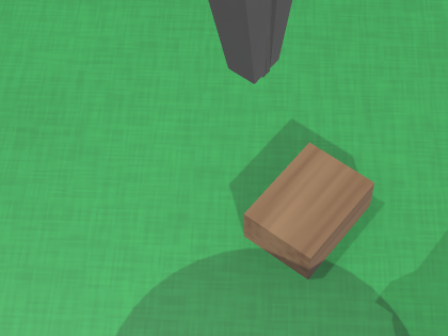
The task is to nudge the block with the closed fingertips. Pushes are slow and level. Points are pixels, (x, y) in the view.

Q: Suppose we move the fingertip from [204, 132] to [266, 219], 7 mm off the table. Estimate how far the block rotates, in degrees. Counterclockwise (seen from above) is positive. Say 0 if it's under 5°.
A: 17

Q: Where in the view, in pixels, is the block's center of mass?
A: [308, 209]

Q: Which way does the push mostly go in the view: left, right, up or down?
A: down
